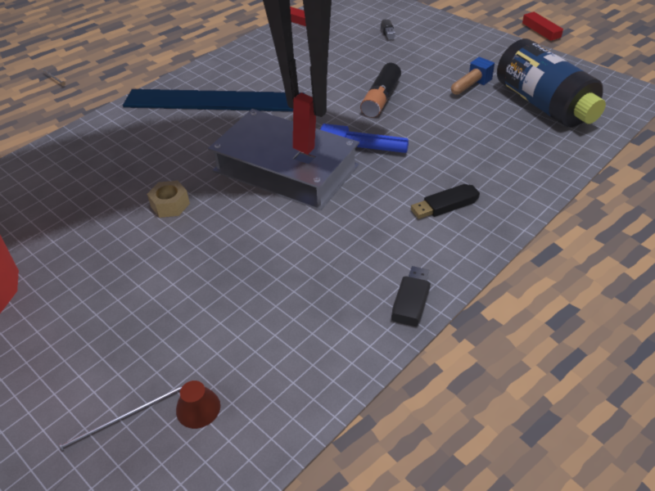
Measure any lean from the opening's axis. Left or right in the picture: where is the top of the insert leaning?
Right

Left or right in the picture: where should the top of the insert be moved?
Left

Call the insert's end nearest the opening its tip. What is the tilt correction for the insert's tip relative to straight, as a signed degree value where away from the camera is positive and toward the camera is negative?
-3°
